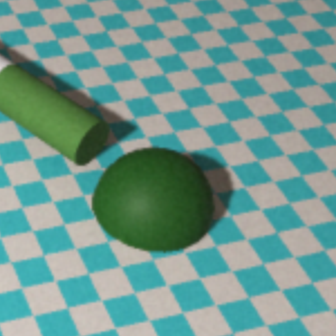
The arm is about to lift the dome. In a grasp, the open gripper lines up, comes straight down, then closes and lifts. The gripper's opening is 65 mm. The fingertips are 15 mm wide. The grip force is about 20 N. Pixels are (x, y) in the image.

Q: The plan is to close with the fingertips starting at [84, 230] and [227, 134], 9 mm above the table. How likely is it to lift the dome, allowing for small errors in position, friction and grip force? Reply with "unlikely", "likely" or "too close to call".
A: too close to call
